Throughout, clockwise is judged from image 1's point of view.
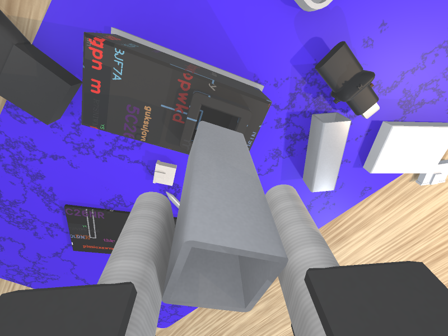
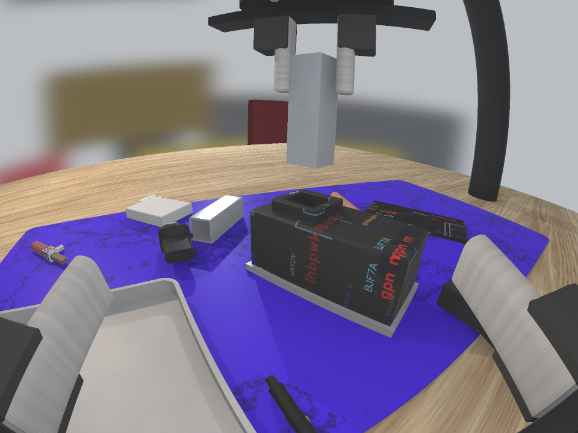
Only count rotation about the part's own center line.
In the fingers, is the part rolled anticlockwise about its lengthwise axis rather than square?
no
